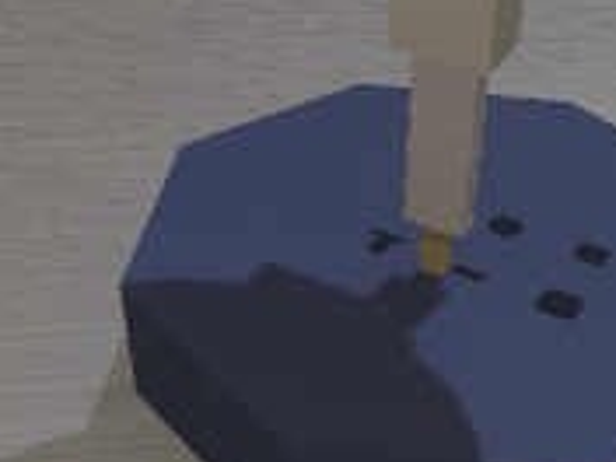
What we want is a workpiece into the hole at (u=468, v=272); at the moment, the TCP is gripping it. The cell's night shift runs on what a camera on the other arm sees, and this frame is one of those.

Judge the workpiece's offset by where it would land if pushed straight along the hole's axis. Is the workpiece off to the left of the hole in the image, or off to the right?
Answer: It's off to the left.
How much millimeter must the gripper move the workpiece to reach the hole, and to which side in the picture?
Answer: 4.0 mm to the right
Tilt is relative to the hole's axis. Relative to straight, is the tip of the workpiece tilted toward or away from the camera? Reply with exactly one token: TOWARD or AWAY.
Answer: AWAY
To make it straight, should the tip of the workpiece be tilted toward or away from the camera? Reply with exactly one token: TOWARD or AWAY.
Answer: TOWARD
